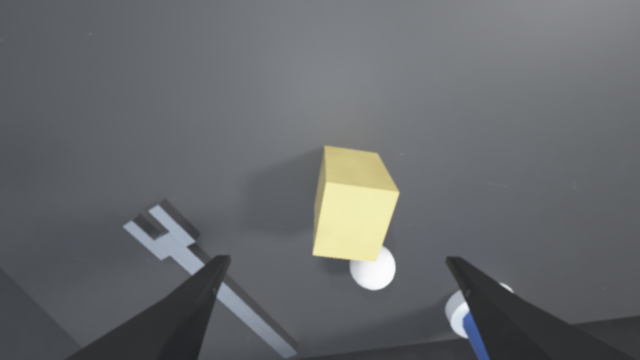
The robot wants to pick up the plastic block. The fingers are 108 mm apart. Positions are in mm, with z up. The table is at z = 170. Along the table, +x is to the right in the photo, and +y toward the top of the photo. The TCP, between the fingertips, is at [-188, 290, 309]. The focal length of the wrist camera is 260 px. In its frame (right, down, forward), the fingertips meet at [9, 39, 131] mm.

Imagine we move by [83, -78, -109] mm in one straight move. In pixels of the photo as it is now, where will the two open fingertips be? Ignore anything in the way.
[357, 239] and [464, 240]

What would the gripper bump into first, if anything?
The plastic block
